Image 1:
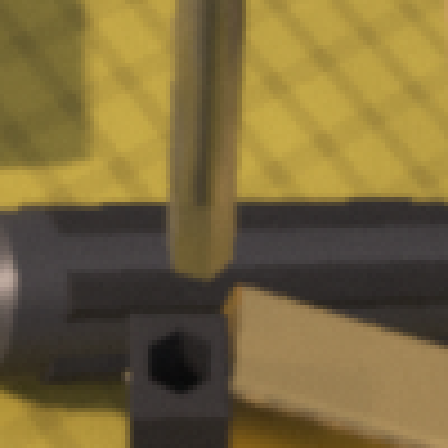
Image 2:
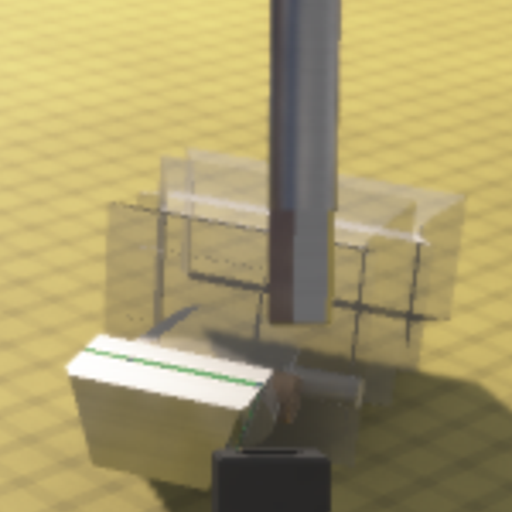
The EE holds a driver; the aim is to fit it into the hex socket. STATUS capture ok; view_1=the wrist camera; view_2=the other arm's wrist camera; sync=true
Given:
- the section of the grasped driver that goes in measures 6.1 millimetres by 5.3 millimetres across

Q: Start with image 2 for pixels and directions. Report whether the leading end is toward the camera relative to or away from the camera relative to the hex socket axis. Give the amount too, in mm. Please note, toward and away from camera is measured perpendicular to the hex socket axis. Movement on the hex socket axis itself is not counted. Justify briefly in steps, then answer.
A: Image 2: leading end at (300, 326), hex socket at (270, 452)
Image 1: leading end at (199, 253), hex socket at (180, 361)
Let g be the gap along the axis, d the offset away from image 2's camera, and s the offset to the right in image 2
s ≈ 2.6 mm
In image 2 it looks 11.2 mm out along the axis: 1.0 g + 0.09 d = 11.2
In image 1 it looks 1.4 mm across the axis (right is positive): -1.0 d + 0.06 s = 1.4
Solving: g = 11.3 mm, d = -1.2 mm
So: Toward, 1.2 mm
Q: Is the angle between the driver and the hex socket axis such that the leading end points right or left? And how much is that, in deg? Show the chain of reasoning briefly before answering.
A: Leading end at (300, 326)
20 mm back along its center line: (304, 92)
If it were straight, that would be at (302, 92)
The difference has a component of 1.2 px right
At about 11.51 px/mm, that's 1.2 / 11.51 = 0.1 mm
Its tail end leans asin(0.1 / 20) = 0° that way
So: 0°
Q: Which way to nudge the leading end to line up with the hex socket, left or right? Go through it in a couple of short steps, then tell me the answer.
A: Leading end at (300, 326), hex socket at (270, 452)
Gap along the axis ≈ 11.4 mm
Pushed straight in, it lands at (299, 454)
Its miss has a component of 28.8 px right
Scale that way ≈ 11.03 px/mm
Offset = 28.8 / 11.03 = 2.6 mm
So: Left
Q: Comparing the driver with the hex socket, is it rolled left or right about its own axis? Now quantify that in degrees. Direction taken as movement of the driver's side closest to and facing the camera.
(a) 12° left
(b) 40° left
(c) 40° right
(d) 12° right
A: d
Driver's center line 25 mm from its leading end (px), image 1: (208, 55)
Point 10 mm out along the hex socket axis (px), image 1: (182, 288)
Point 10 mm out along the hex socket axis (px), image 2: (271, 341)
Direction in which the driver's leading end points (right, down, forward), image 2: [-0.01, 0.98, 0.20]
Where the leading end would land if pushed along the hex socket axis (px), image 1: (196, 336)
